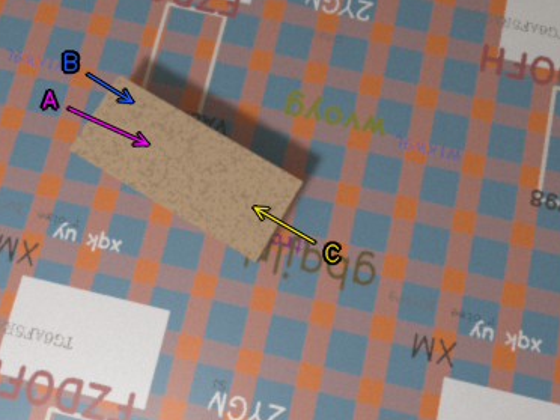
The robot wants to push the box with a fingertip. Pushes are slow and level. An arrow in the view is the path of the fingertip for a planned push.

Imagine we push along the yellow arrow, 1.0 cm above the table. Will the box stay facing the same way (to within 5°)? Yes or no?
Yes
